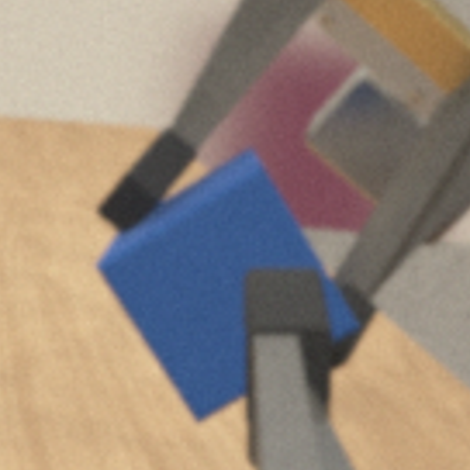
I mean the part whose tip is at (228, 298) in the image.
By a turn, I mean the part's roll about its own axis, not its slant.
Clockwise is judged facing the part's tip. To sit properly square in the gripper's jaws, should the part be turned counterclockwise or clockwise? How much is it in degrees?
counterclockwise, 18 degrees
